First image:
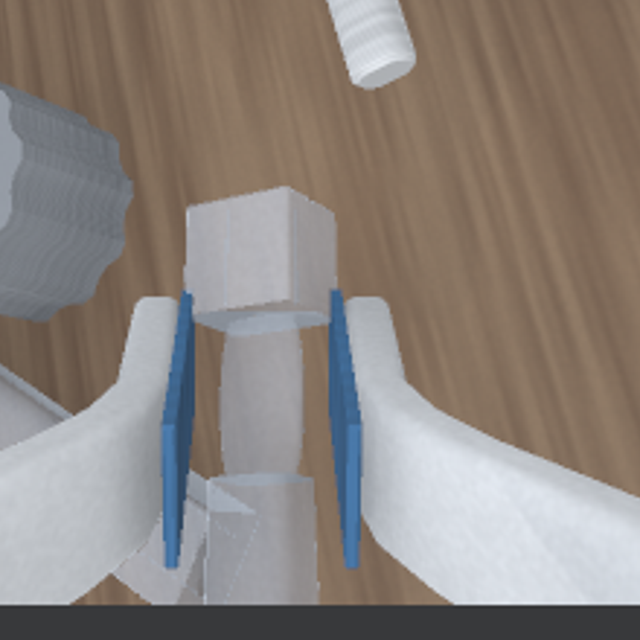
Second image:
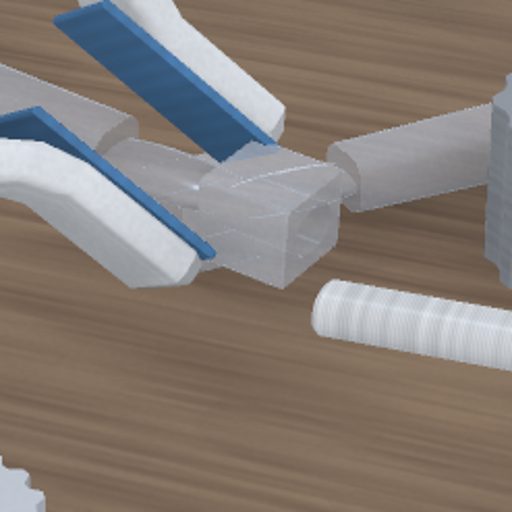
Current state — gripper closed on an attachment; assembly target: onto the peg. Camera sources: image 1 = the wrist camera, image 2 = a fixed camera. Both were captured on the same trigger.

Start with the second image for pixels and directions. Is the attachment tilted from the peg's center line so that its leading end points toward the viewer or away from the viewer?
toward

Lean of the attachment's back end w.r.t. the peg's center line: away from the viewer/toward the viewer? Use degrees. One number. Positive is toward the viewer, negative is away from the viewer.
-9

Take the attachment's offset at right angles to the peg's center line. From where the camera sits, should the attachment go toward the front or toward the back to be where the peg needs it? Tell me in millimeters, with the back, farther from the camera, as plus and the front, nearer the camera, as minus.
-16 mm

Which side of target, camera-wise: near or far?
Far.

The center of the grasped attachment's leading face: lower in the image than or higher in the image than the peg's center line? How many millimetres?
higher, 8 mm

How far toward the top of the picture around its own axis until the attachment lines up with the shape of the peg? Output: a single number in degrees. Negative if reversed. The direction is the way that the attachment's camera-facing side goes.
2

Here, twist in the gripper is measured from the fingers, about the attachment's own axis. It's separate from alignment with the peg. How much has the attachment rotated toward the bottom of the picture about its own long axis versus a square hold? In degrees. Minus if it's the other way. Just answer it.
-32

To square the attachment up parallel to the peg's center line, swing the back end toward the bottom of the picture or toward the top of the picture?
down

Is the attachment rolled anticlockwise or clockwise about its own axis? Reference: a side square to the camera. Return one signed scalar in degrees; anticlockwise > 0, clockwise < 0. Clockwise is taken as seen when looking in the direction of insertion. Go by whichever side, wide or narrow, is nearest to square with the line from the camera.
-35
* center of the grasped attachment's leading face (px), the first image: (261, 209)
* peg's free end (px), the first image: (385, 74)
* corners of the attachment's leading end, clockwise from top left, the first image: (184, 205), (287, 184), (337, 213), (238, 232)
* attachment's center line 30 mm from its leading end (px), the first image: (261, 517)
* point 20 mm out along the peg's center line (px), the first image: (445, 262)
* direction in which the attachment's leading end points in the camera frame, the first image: [0.00, -0.91, 0.42]
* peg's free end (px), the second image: (320, 306)
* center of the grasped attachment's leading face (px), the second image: (313, 229)
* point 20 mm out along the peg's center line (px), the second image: (141, 273)
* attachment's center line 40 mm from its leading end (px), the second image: (22, 119)
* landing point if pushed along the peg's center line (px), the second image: (370, 239)
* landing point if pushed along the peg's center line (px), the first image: (247, 152)

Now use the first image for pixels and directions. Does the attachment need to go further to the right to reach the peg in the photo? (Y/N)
Y

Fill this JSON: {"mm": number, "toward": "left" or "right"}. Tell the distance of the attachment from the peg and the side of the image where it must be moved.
{"mm": 16, "toward": "right"}
